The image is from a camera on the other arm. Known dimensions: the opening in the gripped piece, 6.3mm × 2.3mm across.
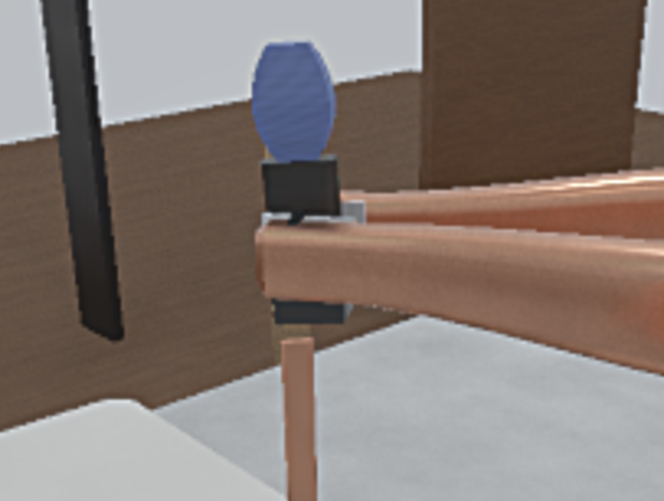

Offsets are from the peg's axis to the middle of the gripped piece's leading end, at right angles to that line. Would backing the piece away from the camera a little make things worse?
No

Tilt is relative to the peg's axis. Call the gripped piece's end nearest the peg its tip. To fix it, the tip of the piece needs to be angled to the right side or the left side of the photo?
It needs to be angled to the left side.

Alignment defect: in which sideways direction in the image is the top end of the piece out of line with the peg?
Left

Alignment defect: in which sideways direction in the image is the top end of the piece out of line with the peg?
Left

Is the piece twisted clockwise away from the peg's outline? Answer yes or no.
Yes

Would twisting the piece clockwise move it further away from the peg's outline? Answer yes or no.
Yes

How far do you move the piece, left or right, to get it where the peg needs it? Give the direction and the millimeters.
3 mm left

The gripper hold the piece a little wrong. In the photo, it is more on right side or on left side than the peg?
Right side

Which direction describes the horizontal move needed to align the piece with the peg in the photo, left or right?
Left
